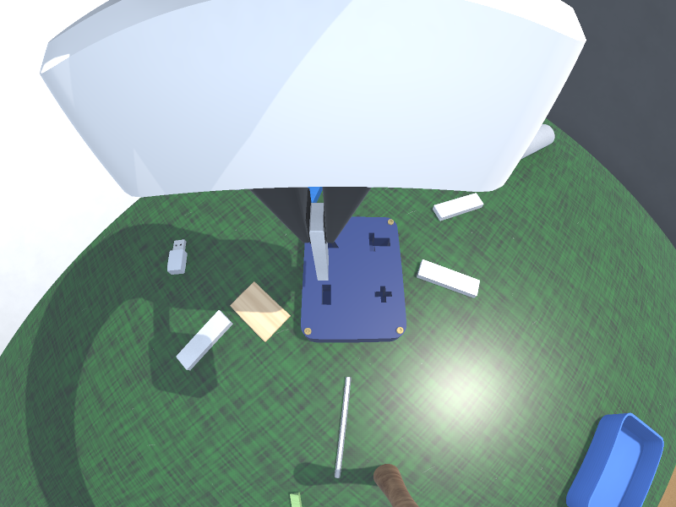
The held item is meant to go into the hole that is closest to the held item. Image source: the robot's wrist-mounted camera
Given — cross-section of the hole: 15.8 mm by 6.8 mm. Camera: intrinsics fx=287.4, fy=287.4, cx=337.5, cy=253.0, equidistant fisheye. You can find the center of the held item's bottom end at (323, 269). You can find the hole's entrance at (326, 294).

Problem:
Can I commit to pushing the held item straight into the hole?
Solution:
Yes. It's lined up and straight, so slide it straight in.
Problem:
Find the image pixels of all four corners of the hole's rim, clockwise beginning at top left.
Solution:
(322, 284), (330, 284), (330, 304), (321, 304)
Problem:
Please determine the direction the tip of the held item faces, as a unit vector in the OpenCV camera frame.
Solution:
[0.00, 0.45, 0.90]
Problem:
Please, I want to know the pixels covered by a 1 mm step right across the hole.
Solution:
1.3
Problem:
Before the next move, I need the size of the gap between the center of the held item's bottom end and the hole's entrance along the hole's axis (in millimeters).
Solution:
48.7 mm
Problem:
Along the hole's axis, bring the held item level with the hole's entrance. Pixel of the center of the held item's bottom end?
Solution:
(326, 294)
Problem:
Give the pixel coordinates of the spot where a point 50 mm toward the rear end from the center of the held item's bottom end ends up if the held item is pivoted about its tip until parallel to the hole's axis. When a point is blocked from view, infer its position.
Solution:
(318, 224)
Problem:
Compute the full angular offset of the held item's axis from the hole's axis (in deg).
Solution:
0 deg
